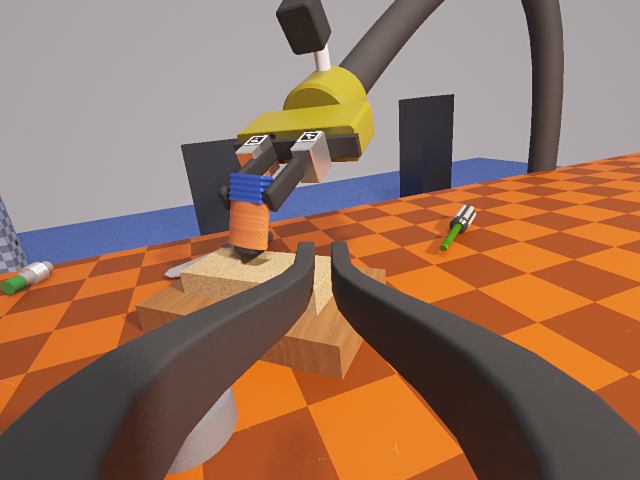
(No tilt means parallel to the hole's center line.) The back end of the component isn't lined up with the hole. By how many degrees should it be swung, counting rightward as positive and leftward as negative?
-13°
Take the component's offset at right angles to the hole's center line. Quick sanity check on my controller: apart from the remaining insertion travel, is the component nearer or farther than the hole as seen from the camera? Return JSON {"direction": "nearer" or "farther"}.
{"direction": "farther"}
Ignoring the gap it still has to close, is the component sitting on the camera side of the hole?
No
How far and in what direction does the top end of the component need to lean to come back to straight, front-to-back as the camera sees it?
7° toward the camera
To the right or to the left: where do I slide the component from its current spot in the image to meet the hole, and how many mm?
To the right, 4.0 mm
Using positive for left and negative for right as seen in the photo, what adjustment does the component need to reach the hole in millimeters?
-4.0 mm
